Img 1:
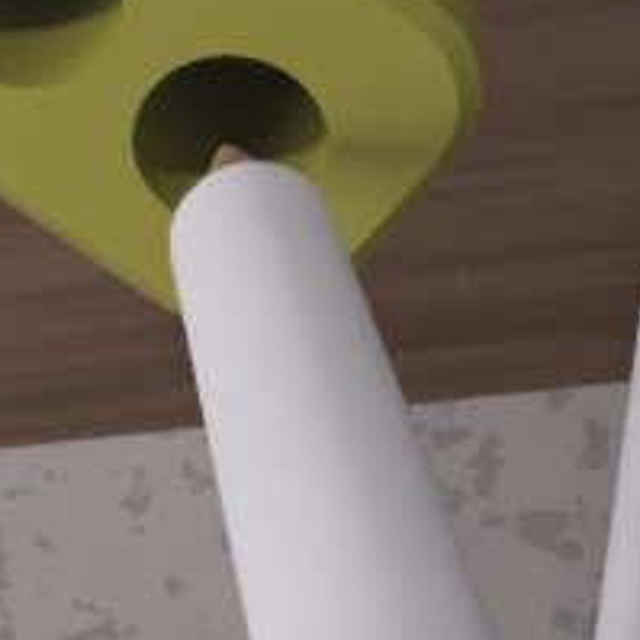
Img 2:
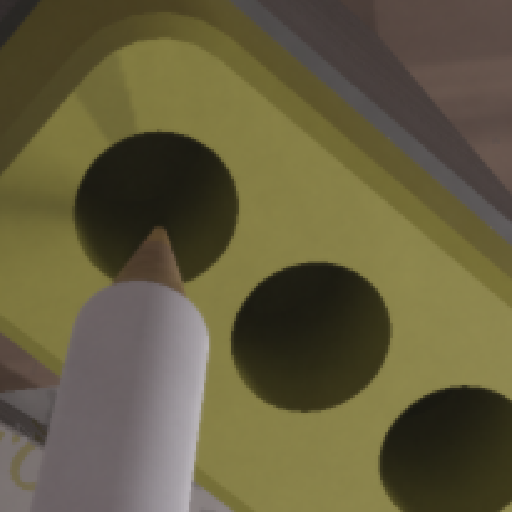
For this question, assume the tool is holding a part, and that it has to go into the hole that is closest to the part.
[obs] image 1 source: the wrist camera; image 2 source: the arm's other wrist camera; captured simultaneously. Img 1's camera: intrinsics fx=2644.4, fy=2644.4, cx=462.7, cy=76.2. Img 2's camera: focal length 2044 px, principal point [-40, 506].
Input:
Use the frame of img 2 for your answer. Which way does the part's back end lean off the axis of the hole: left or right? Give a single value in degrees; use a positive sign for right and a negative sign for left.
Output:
-12

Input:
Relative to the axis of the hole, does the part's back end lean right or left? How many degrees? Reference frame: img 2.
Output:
Left, 12 deg

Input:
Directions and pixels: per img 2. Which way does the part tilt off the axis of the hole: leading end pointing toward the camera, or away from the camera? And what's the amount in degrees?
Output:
Toward, 6 deg

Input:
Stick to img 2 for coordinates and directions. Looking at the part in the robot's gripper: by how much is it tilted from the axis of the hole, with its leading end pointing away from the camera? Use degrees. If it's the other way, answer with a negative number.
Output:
-6
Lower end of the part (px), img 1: [226, 151]
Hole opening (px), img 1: [231, 144]
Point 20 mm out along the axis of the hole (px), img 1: [210, 277]
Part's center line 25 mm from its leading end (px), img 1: [261, 269]
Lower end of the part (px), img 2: [159, 232]
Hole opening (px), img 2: [155, 211]
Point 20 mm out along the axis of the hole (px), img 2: [178, 286]
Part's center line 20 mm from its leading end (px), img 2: [139, 345]
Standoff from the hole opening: 3.1 mm
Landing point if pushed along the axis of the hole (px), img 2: [156, 221]
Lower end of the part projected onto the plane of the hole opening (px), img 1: [229, 133]

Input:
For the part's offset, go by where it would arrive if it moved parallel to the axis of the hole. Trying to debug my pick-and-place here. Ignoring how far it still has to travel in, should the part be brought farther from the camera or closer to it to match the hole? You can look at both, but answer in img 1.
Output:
Farther

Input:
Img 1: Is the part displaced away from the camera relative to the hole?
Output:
No
